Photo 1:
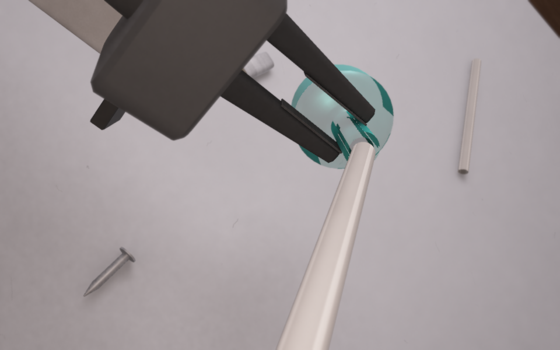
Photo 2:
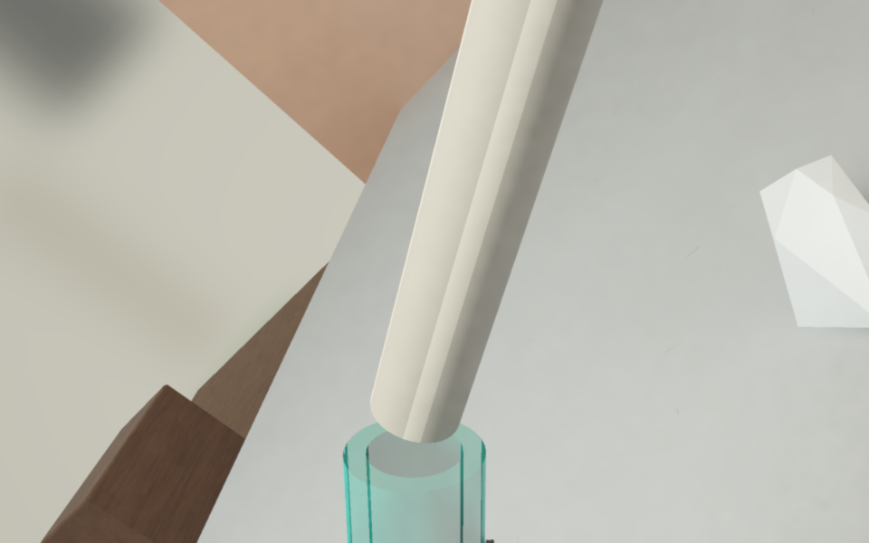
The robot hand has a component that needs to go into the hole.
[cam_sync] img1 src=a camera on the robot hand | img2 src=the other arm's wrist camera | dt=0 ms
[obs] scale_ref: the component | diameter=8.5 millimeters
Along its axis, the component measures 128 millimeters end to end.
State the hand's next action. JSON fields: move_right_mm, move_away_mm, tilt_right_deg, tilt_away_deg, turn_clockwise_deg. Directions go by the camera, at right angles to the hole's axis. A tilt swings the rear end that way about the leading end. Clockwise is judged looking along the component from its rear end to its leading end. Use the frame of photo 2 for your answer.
{"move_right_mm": -0.1, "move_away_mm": 0.2, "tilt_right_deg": -14, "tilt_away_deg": 12, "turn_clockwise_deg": 0}
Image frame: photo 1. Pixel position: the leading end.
(363, 153)
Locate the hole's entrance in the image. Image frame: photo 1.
(361, 149)
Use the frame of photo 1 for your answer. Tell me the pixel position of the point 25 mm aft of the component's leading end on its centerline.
(354, 183)
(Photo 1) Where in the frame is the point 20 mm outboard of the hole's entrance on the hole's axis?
(374, 169)
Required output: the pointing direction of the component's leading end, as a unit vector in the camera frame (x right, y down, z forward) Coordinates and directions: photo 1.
[0.28, -0.41, 0.87]
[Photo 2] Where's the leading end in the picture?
(415, 410)
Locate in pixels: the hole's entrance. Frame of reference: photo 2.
(414, 450)
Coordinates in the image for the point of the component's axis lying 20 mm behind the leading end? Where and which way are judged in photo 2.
(472, 216)
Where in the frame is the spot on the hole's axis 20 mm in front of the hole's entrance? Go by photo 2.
(410, 244)
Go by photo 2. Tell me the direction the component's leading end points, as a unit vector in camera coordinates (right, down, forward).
[-0.24, 0.86, 0.45]
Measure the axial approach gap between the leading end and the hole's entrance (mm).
4.3
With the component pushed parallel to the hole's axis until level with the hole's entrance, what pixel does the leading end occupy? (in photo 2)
(416, 451)
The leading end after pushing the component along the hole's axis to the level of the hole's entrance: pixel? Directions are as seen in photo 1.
(360, 149)
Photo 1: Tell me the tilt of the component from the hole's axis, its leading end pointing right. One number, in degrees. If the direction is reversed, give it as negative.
18.4
